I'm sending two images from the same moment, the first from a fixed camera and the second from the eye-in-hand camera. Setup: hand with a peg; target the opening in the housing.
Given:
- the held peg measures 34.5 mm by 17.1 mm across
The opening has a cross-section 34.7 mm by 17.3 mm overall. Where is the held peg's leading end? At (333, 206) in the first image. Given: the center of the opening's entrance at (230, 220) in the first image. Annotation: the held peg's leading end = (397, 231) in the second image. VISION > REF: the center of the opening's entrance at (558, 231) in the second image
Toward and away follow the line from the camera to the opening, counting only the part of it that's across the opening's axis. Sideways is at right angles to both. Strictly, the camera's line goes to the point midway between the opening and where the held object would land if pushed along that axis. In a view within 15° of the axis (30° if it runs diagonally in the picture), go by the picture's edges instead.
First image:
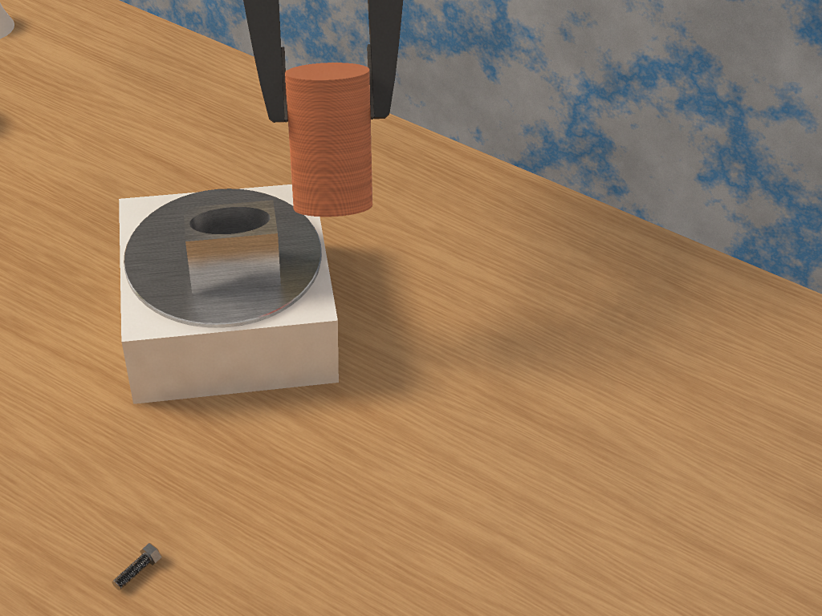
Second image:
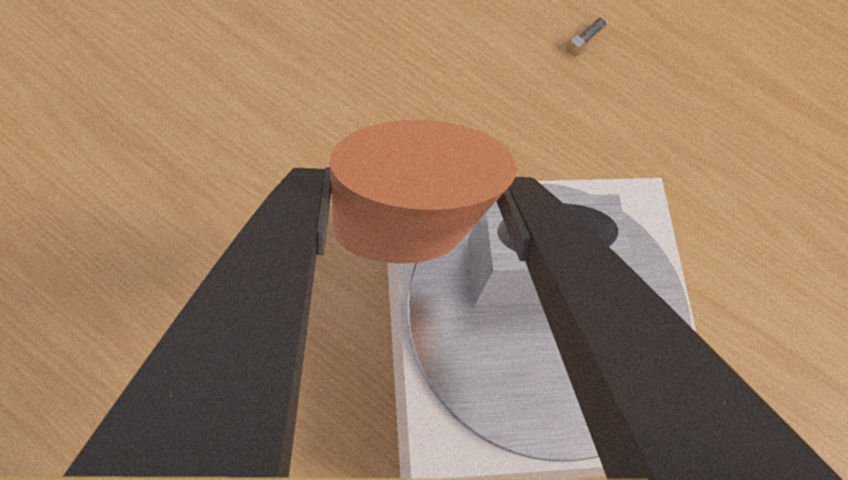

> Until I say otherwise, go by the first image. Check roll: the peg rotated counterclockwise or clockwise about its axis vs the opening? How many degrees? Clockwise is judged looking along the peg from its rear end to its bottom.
4° clockwise
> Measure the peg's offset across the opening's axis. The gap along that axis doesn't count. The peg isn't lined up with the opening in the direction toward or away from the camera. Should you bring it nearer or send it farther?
Nearer
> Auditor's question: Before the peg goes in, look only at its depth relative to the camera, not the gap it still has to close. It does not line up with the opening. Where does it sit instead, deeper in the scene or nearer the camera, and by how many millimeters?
Deeper in the scene, 2.5 mm
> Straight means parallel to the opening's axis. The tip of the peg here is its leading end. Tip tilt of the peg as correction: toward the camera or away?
As correction, the tip should be tilted 12° away from the camera.
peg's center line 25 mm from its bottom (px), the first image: (330, 155)
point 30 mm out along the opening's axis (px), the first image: (225, 167)
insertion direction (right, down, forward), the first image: [-0.03, 0.69, 0.72]
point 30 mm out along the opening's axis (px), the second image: (591, 181)
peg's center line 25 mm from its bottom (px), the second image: (406, 211)
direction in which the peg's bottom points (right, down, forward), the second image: [-0.10, 0.19, 0.98]
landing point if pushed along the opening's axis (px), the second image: (397, 236)
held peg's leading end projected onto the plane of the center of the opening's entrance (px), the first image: (333, 211)
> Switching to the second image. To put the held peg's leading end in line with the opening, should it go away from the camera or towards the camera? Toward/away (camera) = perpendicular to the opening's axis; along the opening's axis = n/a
away
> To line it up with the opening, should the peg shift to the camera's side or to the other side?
the other side
